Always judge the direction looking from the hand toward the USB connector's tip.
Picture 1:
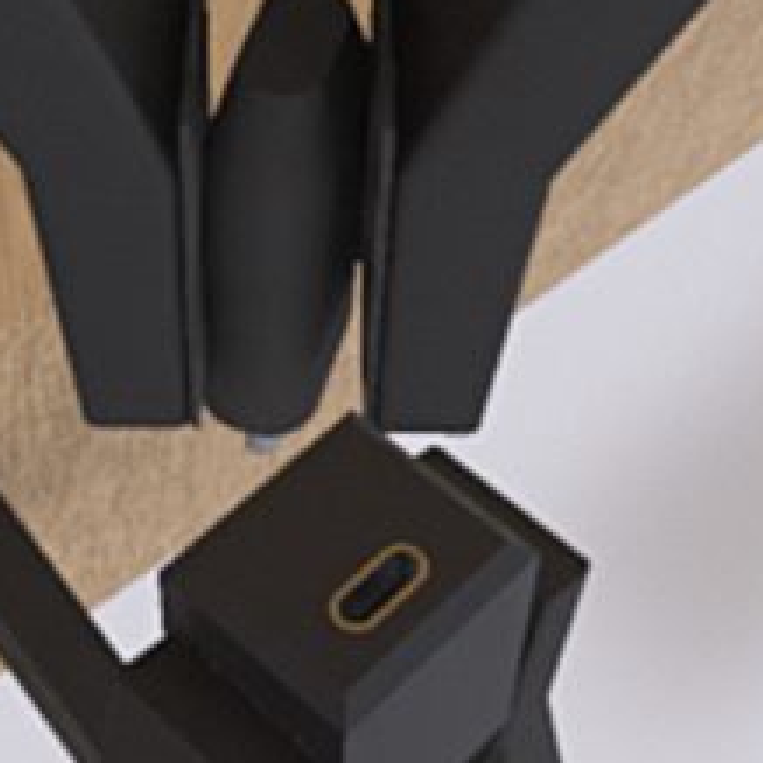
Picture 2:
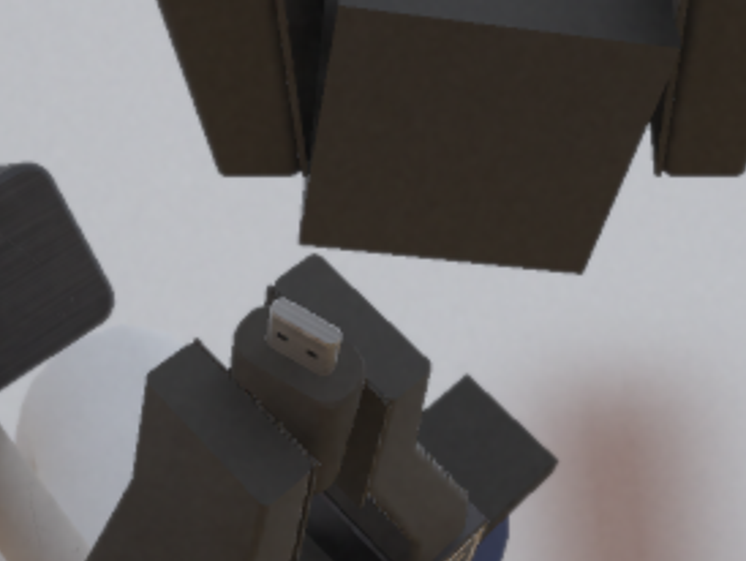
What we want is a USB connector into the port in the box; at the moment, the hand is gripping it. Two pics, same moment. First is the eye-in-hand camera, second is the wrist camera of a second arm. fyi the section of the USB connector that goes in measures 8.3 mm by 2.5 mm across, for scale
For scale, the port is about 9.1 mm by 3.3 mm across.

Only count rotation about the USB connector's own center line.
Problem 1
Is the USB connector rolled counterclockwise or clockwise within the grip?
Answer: Clockwise
